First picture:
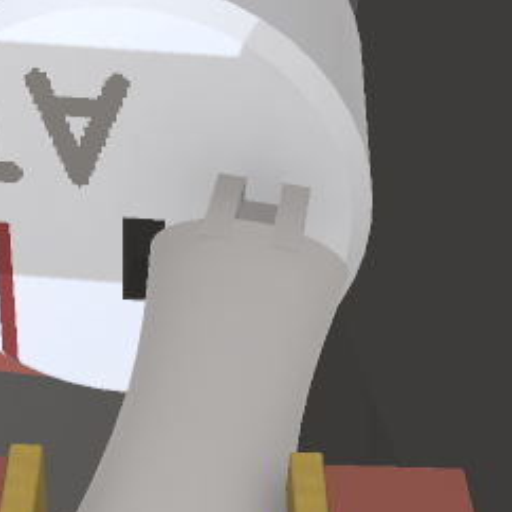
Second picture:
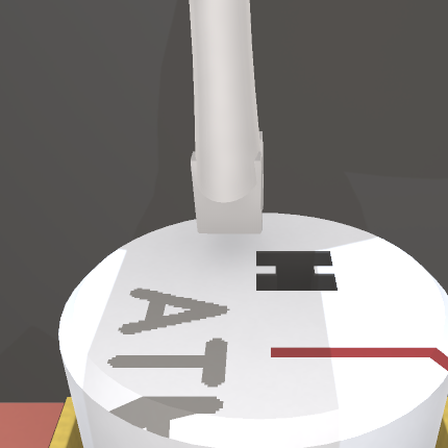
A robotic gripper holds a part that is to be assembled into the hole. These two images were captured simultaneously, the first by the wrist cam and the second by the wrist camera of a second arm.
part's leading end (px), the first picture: (260, 217)
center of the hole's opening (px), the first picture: (173, 262)
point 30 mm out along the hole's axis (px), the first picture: (138, 486)
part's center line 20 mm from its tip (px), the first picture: (226, 352)
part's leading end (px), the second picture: (232, 217)
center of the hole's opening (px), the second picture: (295, 269)
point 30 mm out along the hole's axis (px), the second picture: (305, 6)
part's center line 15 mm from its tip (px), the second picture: (225, 108)
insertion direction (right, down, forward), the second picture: [0.00, 0.82, 0.57]
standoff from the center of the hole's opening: 0.3 cm
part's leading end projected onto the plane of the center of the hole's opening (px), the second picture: (232, 240)
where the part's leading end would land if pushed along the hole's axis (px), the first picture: (261, 197)

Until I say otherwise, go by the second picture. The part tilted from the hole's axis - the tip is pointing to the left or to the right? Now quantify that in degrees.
1.1 degrees right

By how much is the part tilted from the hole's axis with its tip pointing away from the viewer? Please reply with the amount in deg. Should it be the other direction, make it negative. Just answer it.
5.7

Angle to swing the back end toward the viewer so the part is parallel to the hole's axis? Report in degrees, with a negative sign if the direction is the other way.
-5.7

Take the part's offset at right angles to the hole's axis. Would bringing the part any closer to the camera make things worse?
No

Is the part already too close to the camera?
No

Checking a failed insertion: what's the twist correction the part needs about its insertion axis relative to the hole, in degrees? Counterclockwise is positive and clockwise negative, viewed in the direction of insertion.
2.2°

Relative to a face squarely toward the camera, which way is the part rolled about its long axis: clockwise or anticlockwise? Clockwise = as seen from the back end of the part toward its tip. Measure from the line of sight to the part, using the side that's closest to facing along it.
clockwise

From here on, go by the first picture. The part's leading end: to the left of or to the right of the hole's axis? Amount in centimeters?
0.8 cm right

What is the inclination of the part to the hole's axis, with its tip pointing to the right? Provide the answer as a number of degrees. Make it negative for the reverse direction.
5.7

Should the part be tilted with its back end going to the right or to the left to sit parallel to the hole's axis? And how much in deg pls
5.7 degrees right
